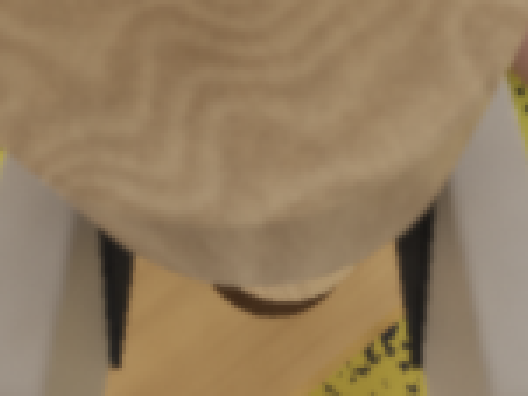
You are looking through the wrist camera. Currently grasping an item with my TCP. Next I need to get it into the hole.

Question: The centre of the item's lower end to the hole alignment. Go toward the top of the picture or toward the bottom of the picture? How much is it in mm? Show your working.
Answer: Tip at (286, 215), hole at (274, 240)
Gap along the axis ≈ 25.7 mm
Pushed straight in, it lands at (287, 244)
Its miss has a component of 4.0 px toward the bottom of the picture
Scale that way ≈ 6.43 px/mm
Offset = 4.0 / 6.43 = 0.6 mm
Answer: 0.6 mm up
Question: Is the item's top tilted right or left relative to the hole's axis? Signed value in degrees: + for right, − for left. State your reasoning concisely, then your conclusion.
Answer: Tip at (286, 215)
50 mm back along its center line: (272, 145)
If it were straight, that would be at (283, 128)
The difference has a component of 11.2 px left
At about 9.88 px/mm, that's 11.2 / 9.88 = 1.1 mm
Its top leans asin(1.1 / 50) = 1° that way, so its tip points right
Answer: -1
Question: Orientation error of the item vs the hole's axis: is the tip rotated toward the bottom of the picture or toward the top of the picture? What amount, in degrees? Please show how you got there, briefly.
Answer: Tip at (286, 215)
50 mm back along its center line: (272, 145)
If it were straight, that would be at (283, 128)
The difference has a component of 17.3 px toward the bottom of the picture
At about 9.67 px/mm, that's 17.3 / 9.67 = 1.8 mm
Its top leans asin(1.8 / 50) = 2° that way, so its tip points toward the top of the picture
Answer: 2 deg up
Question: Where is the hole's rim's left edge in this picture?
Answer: (198, 240)
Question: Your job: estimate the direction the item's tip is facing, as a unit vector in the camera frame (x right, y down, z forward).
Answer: [0.04, 0.29, 0.96]
